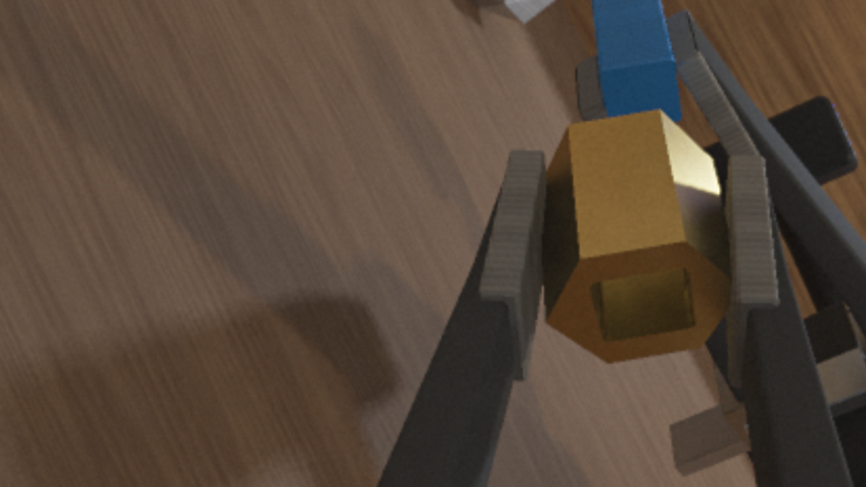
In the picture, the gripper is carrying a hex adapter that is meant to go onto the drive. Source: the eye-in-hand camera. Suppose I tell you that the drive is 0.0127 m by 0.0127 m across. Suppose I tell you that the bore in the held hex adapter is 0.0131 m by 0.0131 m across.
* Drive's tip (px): x=641, y=96
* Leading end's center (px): x=624, y=172
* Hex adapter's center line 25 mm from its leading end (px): x=643, y=300
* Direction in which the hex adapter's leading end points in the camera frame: [-0.12, -0.69, 0.71]
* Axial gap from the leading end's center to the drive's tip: 21.5 mm
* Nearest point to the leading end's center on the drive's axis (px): x=655, y=173
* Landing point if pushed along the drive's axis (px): x=614, y=95
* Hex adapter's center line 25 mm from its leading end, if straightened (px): x=640, y=287
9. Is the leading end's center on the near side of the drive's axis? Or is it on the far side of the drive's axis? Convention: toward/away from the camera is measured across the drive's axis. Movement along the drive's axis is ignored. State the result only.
Near side
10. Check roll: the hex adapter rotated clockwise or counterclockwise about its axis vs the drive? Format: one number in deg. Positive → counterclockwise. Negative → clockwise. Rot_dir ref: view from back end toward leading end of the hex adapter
0
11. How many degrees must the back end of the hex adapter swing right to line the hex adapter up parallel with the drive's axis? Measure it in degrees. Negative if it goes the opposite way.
0
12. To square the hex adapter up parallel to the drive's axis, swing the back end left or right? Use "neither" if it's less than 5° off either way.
neither
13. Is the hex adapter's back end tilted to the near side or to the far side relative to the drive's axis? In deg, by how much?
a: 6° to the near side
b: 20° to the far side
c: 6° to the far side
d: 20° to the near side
c
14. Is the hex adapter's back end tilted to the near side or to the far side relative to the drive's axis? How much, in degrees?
Far side, 6°
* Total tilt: 6°
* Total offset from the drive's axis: 4.7 mm
